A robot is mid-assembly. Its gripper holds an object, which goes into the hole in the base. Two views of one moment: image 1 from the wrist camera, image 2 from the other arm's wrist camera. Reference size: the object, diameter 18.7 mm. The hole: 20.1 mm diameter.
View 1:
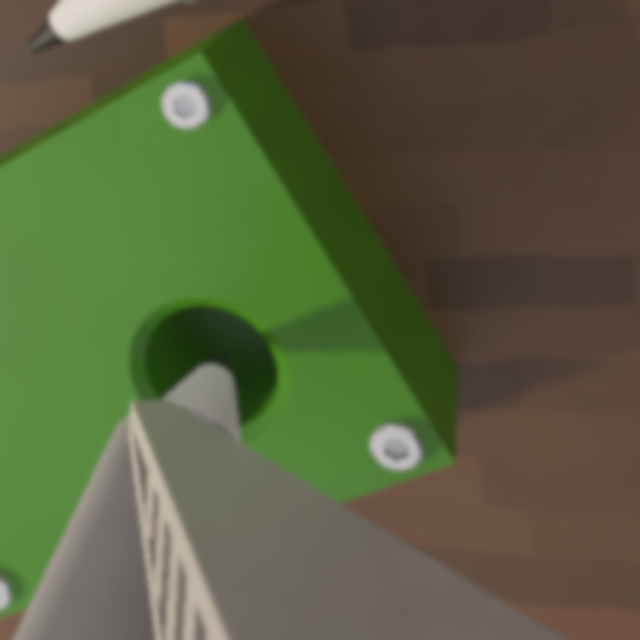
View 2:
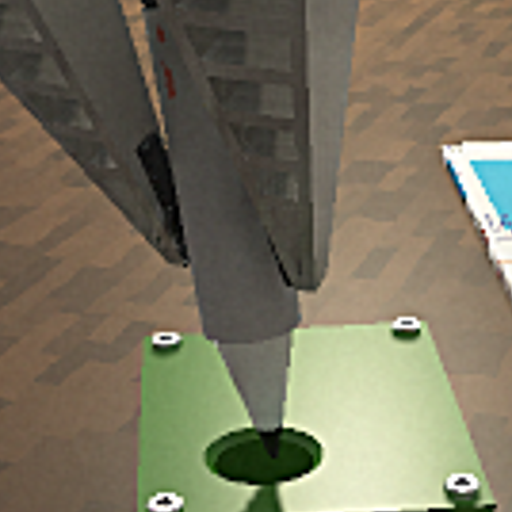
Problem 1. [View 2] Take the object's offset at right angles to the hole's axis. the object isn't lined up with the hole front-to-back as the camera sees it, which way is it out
forward, toward the camera

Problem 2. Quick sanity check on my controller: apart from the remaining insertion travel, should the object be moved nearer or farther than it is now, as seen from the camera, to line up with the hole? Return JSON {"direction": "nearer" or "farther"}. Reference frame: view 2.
{"direction": "farther"}

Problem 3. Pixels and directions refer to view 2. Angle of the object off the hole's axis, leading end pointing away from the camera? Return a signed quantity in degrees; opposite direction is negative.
-4

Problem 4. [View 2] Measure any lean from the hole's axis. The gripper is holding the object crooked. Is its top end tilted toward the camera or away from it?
away

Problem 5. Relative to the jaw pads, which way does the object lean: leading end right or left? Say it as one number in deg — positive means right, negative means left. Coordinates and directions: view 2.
7

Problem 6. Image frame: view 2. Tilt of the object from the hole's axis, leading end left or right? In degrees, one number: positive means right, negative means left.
6

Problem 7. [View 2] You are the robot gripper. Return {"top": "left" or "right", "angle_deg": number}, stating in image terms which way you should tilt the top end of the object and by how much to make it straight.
{"top": "right", "angle_deg": 6}

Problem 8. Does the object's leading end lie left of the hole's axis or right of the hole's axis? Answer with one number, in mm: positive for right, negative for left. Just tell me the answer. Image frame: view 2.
2.1

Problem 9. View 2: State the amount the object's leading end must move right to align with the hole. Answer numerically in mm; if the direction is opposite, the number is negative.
-2.1
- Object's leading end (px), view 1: (223, 356)
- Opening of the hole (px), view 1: (207, 373)
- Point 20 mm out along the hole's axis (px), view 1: (176, 434)
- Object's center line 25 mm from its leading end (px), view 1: (184, 457)
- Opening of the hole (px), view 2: (263, 454)
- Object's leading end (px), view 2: (274, 455)
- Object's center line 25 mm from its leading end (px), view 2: (254, 337)
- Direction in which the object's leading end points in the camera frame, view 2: [0.13, 0.86, 0.49]
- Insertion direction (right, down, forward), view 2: [0.02, 0.84, 0.54]
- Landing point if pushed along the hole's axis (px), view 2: (274, 464)
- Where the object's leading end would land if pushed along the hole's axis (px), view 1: (226, 351)

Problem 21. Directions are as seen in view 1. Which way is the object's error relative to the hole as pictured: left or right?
Right

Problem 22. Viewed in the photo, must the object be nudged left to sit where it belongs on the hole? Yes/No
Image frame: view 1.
Yes
